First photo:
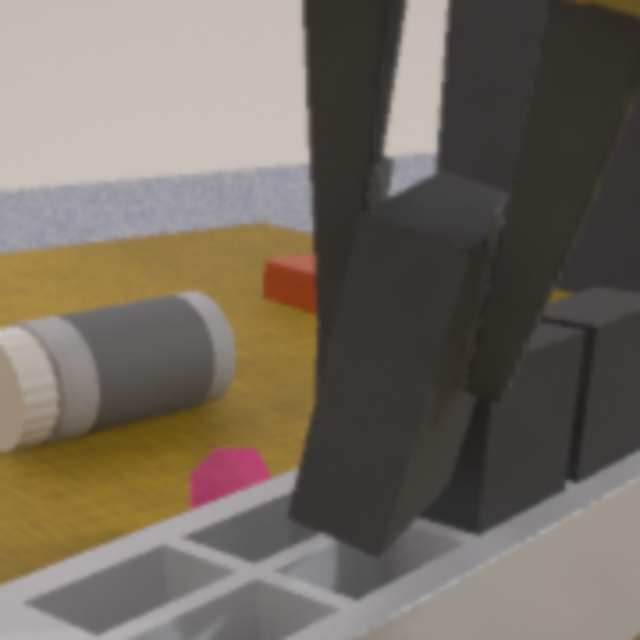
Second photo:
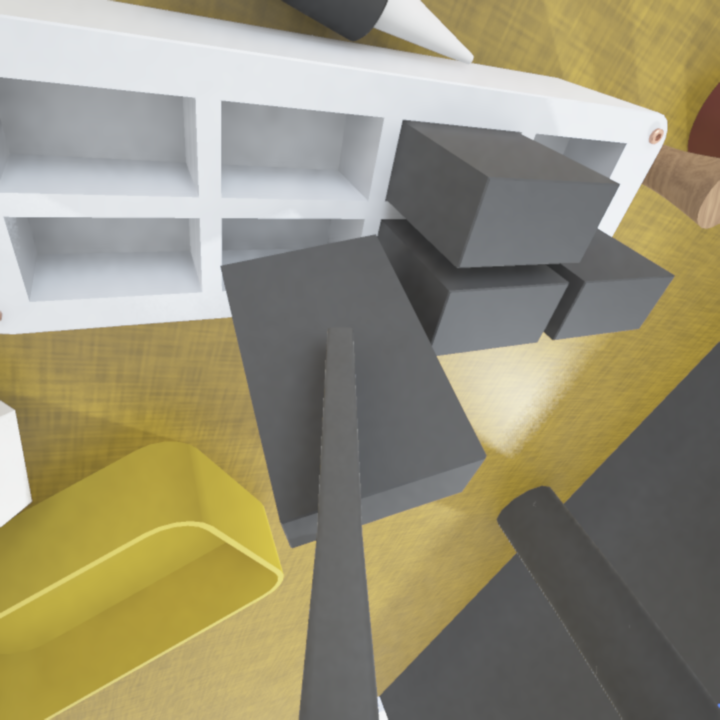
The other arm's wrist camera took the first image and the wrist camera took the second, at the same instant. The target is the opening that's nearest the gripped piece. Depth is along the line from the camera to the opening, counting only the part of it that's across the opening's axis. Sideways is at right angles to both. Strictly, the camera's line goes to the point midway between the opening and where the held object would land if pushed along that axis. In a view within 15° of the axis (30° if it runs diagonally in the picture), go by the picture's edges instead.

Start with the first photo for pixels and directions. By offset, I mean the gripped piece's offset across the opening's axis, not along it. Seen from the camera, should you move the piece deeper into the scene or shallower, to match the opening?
Deeper
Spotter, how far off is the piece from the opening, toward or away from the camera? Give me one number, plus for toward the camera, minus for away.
+0.9 mm
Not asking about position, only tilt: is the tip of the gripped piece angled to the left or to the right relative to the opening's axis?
Left
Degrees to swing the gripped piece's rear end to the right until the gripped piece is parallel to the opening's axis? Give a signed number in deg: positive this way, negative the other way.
-11
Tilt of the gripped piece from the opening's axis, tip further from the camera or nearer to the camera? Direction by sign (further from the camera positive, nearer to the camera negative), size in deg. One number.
9
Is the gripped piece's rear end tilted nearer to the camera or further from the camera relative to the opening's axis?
Nearer
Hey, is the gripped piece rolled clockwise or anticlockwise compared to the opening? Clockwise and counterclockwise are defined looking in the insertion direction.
Anticlockwise
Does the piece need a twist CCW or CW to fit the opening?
It needs a 14° twist CW.
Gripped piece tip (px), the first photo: (370, 501)
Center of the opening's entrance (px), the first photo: (372, 556)
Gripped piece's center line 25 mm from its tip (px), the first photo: (407, 370)
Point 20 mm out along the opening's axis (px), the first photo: (378, 448)
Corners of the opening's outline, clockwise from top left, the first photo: (273, 570), (385, 518), (466, 542), (357, 600)
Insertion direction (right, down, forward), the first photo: [-0.01, 0.89, 0.46]
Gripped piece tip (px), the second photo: (302, 277)
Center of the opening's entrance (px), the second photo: (294, 254)
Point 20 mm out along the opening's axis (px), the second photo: (321, 301)
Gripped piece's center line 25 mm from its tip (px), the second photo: (335, 370)
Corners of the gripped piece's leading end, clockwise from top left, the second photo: (219, 264), (375, 233), (370, 288), (235, 318)
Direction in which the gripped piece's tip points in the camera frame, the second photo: [-0.32, -0.80, 0.51]
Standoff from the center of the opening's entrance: 10.7 mm
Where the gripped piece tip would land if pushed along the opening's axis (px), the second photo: (289, 254)
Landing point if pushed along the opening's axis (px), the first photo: (367, 558)
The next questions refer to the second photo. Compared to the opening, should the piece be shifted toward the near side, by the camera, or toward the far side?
Toward the far side, 0.8 mm.
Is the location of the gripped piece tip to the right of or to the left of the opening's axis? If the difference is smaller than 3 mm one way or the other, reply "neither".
neither
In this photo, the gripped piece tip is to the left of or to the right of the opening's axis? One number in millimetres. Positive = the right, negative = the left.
-0.9
